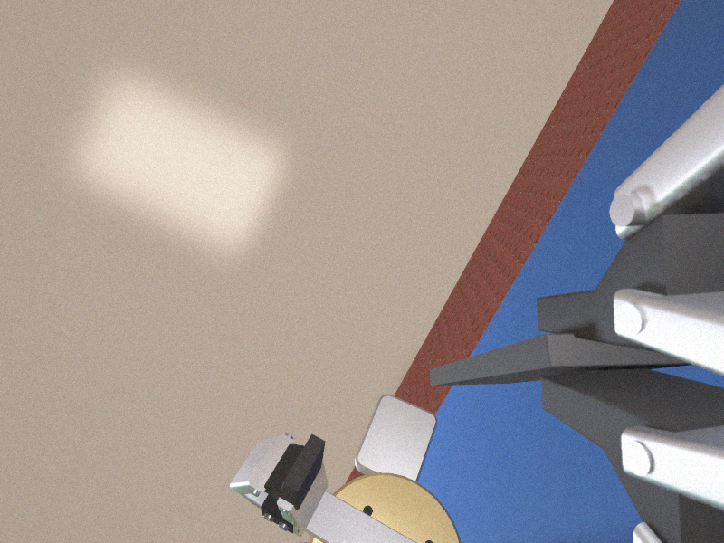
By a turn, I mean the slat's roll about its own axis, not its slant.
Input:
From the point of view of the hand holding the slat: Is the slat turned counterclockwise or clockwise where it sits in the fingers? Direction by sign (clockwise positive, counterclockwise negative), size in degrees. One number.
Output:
+3.1

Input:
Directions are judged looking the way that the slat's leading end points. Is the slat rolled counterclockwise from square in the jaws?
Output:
No

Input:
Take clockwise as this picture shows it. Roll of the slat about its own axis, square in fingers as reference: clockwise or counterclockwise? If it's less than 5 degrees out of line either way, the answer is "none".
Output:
none

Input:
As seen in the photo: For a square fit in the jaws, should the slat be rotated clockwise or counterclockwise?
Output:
Counterclockwise
